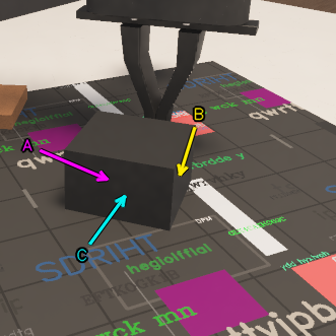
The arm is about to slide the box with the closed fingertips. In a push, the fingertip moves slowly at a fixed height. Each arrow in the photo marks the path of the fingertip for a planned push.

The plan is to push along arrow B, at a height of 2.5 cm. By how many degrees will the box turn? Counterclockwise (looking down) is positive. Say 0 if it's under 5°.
-47
